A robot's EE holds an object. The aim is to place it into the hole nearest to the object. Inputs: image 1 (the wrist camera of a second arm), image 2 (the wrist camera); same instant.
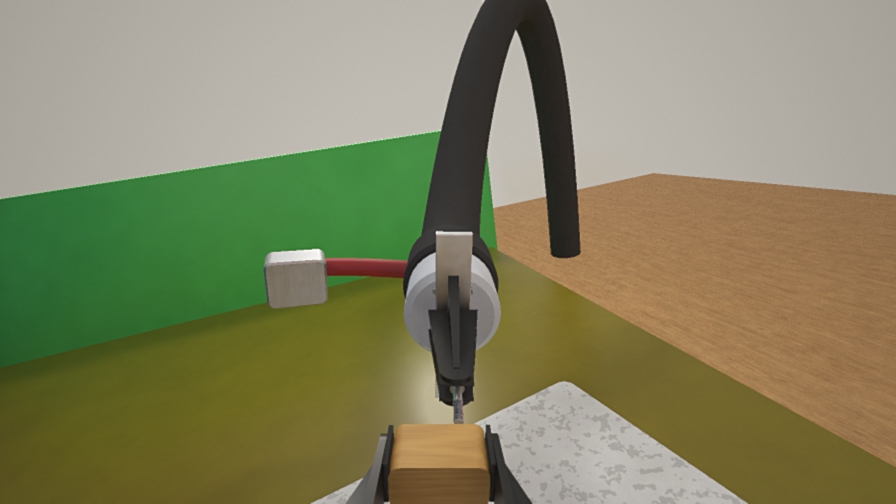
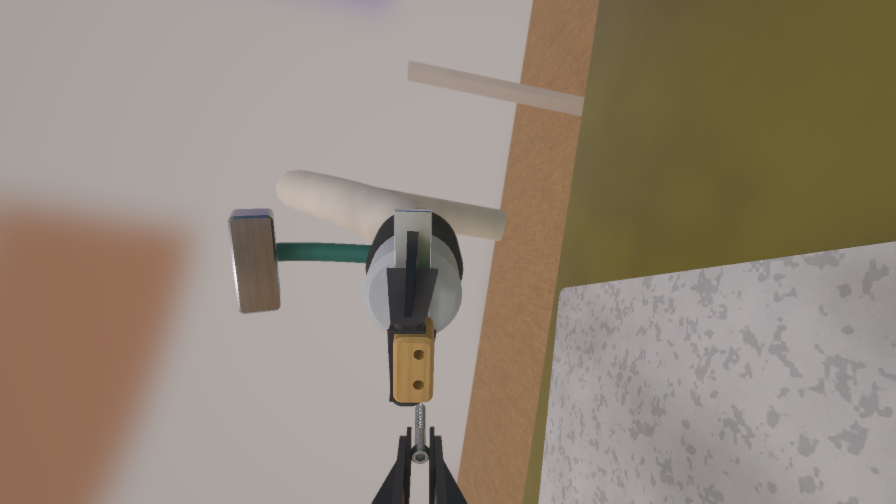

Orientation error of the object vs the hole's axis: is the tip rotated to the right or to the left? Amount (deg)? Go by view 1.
0 degrees

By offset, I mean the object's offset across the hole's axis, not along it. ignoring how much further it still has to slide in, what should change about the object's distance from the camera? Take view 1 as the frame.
make it closer

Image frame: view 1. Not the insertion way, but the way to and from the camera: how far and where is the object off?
1.0 mm too far from the camera
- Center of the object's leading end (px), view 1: [458, 423]
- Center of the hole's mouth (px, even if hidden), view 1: [455, 444]
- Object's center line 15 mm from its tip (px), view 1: [457, 399]
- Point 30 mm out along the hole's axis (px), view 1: [453, 392]
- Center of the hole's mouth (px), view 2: [418, 385]
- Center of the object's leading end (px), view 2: [420, 407]
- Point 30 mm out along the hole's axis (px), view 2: [416, 438]
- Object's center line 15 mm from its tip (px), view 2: [420, 435]
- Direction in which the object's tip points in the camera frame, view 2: [-0.06, -0.31, 0.95]
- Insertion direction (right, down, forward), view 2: [-0.05, -0.30, 0.95]
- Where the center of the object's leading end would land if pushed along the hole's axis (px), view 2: [420, 388]
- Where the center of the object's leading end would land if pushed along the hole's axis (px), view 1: [460, 446]

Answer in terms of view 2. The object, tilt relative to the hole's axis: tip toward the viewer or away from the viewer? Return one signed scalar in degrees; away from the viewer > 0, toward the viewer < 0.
0
